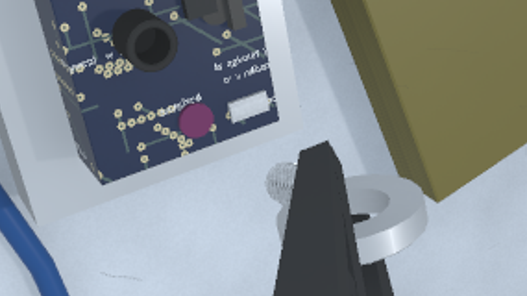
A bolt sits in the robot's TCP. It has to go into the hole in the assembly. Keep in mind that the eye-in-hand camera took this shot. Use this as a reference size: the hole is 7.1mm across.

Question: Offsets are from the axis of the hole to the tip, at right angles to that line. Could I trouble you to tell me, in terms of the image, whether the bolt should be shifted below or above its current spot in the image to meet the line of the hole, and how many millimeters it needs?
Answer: Above, 3.7 mm
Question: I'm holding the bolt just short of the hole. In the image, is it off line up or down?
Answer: down
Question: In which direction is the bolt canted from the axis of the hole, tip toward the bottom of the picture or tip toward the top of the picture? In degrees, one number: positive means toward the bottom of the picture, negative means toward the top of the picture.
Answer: 6
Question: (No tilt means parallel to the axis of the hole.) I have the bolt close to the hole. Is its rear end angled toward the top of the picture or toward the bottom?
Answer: Top
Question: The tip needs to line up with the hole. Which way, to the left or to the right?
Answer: Right
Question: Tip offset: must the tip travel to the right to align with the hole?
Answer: Yes
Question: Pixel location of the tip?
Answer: (283,181)
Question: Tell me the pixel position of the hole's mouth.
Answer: (153,46)
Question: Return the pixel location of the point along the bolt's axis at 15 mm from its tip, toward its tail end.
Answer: (337,211)
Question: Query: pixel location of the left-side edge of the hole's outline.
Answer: (135,49)
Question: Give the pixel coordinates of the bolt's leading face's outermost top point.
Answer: (282,161)
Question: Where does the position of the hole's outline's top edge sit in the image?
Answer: (152,28)
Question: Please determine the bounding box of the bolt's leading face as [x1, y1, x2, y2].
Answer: [265, 161, 301, 200]
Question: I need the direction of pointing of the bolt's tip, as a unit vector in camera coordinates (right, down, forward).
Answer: [-0.44, -0.23, 0.86]
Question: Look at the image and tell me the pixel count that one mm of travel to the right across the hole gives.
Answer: 5.0
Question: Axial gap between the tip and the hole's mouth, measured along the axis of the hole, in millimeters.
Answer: 59.9 mm
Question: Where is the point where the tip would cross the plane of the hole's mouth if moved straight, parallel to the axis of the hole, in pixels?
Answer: (144,67)
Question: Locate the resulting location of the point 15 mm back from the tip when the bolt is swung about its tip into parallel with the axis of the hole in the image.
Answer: (334,223)
